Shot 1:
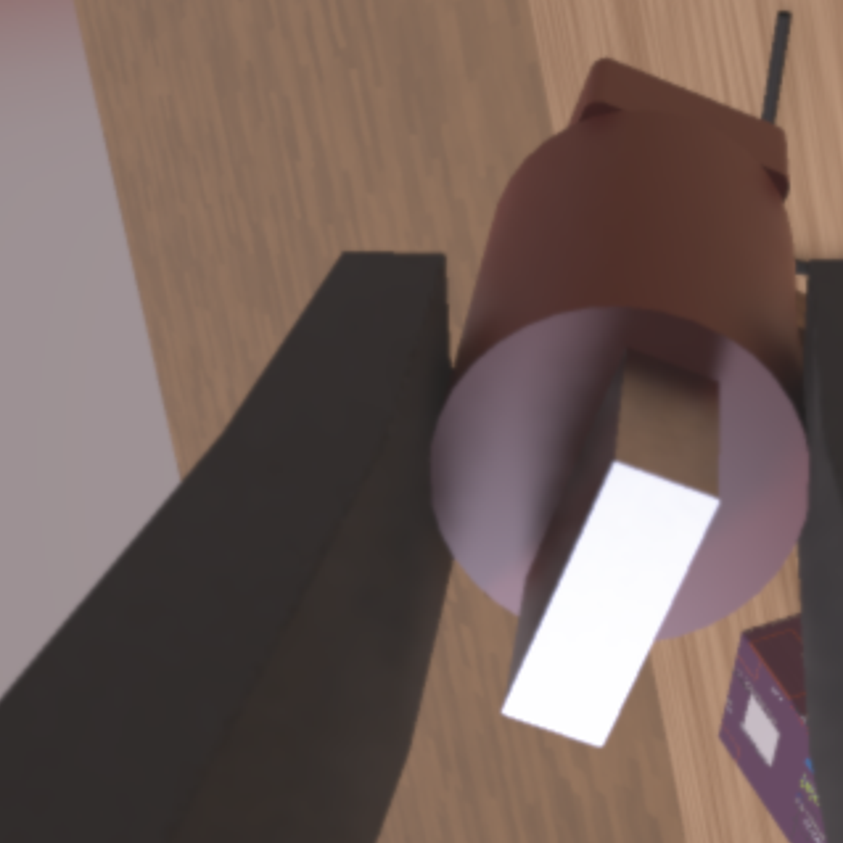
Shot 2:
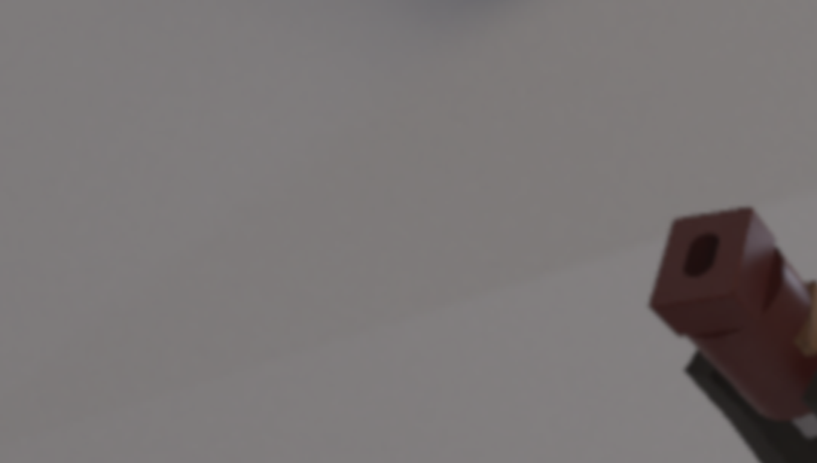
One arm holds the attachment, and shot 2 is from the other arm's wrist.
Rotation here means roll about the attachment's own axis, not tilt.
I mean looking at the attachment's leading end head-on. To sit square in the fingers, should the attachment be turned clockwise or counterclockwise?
Clockwise

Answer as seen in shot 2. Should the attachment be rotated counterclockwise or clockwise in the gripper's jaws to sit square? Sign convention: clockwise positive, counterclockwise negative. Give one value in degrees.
21.8

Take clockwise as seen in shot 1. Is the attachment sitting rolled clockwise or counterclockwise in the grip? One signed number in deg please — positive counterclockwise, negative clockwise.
-21.8

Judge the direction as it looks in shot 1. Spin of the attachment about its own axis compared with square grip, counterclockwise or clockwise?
Clockwise
